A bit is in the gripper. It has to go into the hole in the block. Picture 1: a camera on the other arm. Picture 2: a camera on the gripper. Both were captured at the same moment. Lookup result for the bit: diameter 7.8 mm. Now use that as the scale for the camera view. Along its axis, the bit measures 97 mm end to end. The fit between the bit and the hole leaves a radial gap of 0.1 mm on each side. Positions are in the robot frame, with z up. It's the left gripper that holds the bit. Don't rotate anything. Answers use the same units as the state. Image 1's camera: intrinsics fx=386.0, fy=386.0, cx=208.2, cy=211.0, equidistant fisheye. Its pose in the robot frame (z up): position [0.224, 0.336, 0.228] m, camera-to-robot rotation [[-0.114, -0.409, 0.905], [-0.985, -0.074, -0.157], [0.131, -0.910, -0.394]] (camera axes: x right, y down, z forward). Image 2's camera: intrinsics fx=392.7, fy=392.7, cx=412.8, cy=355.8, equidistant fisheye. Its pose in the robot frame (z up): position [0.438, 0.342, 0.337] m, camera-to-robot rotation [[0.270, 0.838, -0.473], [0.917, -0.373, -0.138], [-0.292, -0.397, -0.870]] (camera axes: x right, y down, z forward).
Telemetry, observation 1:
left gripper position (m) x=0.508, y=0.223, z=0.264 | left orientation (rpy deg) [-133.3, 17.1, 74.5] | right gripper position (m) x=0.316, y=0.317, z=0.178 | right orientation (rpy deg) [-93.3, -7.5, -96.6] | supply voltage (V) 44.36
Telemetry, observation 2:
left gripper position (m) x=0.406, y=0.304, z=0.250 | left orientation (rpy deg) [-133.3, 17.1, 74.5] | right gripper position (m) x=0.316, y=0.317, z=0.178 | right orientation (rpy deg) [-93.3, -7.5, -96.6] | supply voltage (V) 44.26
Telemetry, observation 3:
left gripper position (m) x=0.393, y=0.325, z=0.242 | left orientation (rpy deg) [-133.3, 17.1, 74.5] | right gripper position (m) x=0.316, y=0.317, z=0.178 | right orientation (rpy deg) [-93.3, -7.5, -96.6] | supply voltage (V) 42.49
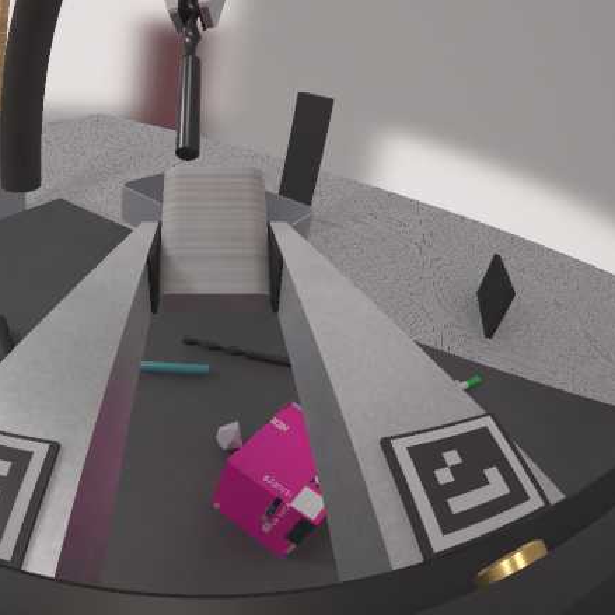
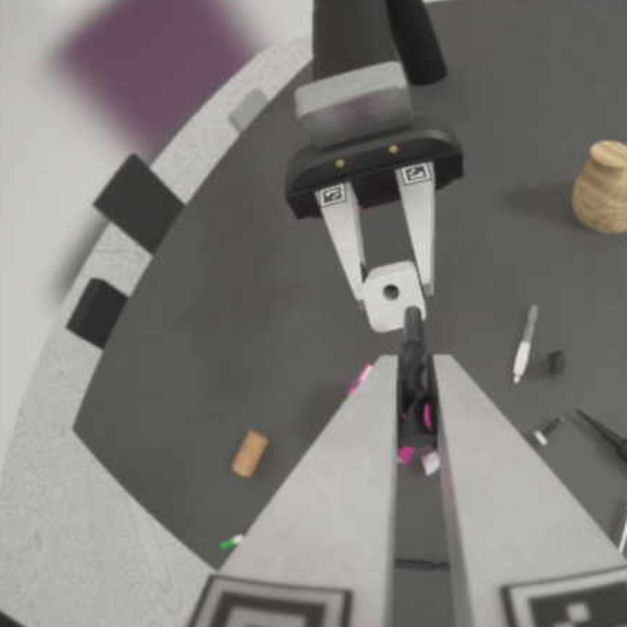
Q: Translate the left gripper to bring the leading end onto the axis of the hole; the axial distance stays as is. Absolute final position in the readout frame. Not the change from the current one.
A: x=0.387, y=0.318, z=0.249
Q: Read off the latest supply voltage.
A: 42.49 V
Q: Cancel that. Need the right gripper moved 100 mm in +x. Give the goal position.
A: x=0.416, y=0.317, z=0.178
